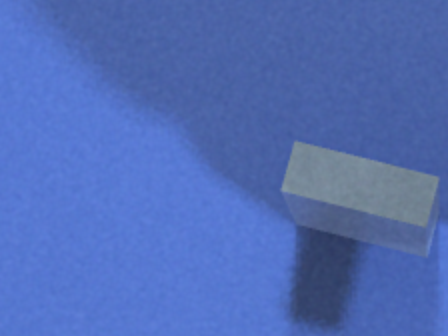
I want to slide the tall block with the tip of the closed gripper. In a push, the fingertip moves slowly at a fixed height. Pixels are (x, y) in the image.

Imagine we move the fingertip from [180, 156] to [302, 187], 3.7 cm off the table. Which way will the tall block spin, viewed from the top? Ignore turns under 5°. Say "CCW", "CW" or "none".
none

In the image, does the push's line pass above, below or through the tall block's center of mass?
Through it

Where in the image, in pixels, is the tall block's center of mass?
[364, 201]

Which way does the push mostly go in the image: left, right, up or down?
right
